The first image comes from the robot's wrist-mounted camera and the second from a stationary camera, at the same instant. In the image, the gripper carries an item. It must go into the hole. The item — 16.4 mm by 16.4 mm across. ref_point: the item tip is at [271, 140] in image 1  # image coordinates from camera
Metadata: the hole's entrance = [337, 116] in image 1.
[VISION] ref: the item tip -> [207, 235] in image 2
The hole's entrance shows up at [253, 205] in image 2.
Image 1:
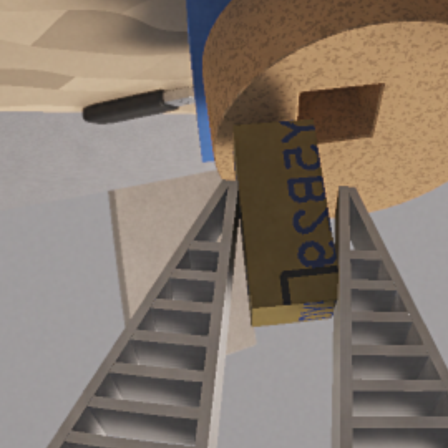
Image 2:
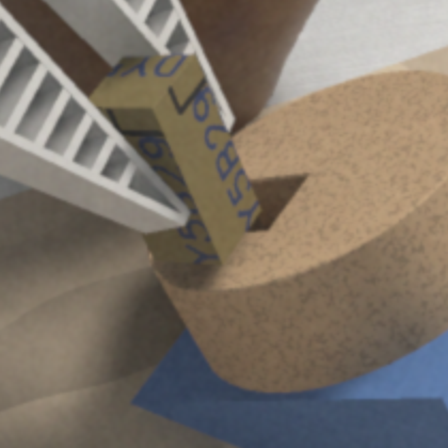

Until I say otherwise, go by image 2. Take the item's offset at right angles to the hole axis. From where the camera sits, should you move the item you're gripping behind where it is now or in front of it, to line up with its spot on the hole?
Behind
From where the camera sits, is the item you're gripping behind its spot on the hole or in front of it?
In front
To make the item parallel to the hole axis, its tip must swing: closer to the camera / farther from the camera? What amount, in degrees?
closer, 8°
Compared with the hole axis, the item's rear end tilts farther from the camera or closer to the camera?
closer
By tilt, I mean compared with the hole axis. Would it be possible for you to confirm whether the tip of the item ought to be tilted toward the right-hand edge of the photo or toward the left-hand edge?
It ought to be tilted toward the right-hand edge.
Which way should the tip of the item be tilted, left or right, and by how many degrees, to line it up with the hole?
Right, 5 degrees
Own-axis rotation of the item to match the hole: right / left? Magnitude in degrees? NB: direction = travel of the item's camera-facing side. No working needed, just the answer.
0°
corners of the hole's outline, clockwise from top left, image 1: [299, 93], [382, 84], [371, 136], [295, 145]
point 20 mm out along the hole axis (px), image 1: [359, 192]
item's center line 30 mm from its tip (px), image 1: [289, 276]
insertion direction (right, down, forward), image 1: [-0.18, -0.75, 0.63]
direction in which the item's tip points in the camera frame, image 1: [-0.13, -0.85, 0.51]
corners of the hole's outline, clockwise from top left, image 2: [239, 182], [308, 174], [267, 229], [197, 235]
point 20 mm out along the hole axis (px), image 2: [208, 124]
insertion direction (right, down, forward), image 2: [0.44, 0.77, 0.46]
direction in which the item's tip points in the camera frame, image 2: [0.34, 0.74, 0.58]
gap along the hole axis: 4.3 mm
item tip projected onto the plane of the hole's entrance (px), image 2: [217, 252]
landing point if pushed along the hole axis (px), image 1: [268, 124]
